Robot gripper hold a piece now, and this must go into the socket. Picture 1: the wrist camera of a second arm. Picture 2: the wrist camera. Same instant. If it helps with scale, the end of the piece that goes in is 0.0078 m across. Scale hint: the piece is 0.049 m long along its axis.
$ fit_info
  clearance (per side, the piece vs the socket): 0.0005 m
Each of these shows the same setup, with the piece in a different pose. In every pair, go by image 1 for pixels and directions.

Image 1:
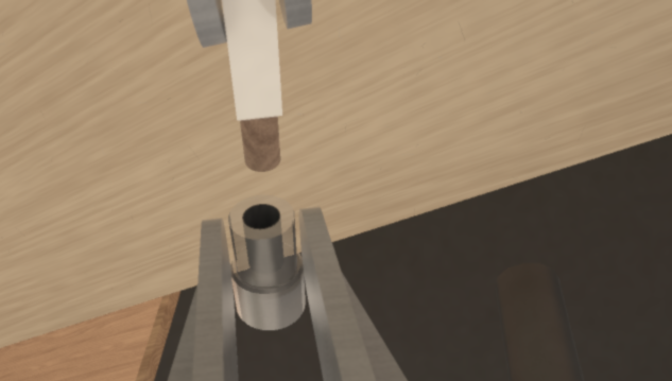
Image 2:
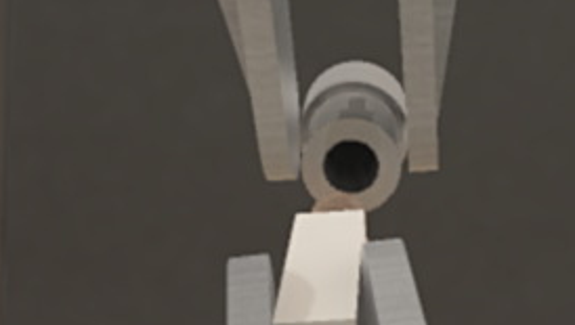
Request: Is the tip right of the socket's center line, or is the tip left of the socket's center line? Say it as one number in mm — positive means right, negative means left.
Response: 1.6
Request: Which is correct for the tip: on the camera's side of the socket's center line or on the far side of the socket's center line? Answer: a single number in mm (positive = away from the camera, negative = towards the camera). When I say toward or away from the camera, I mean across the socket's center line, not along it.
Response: 3.3
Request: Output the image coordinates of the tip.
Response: [262, 161]
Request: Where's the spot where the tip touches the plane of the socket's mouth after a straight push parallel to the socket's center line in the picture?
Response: [267, 206]

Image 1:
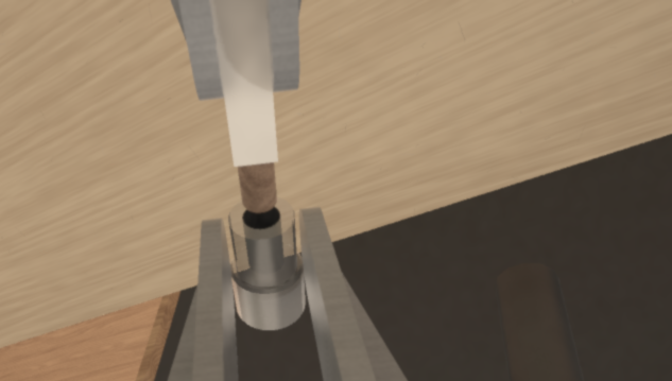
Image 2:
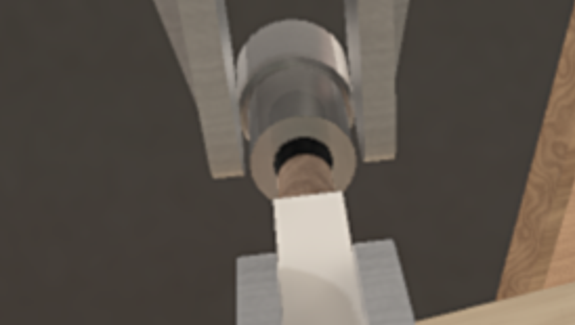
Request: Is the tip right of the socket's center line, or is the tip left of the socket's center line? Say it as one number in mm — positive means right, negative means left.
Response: 0.0
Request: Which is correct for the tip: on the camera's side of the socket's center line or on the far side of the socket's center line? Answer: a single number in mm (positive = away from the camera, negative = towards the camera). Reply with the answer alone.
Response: 0.0
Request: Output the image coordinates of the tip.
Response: [259, 201]
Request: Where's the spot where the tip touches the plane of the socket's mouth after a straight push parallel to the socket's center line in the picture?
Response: [261, 216]

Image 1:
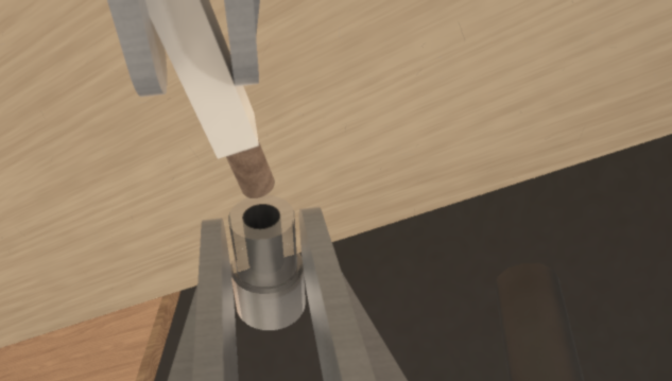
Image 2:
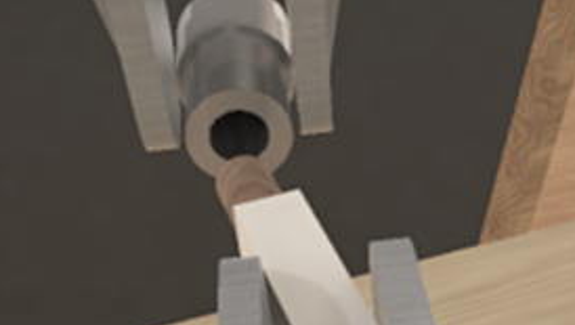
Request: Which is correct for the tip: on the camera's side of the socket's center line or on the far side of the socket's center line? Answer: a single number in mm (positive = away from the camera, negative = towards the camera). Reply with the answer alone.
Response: 3.4
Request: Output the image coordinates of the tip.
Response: [258, 187]
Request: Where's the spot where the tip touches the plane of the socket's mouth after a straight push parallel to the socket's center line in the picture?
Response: [261, 206]

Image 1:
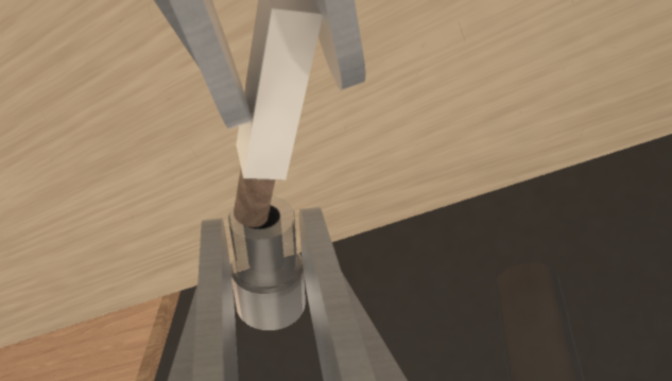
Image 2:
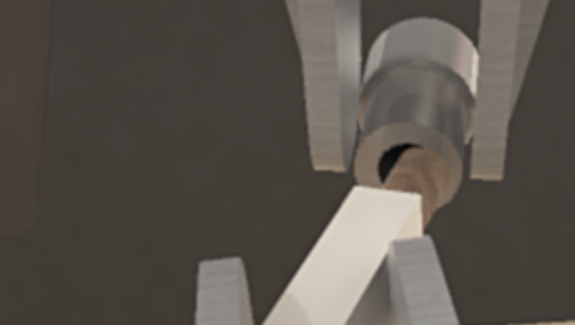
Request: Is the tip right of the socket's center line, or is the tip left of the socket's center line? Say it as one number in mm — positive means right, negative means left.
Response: -2.5
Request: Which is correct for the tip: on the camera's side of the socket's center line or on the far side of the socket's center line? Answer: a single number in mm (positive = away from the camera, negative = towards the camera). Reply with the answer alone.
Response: -0.7
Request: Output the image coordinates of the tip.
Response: [250, 216]
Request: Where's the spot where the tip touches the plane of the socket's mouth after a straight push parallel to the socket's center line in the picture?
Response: [250, 219]
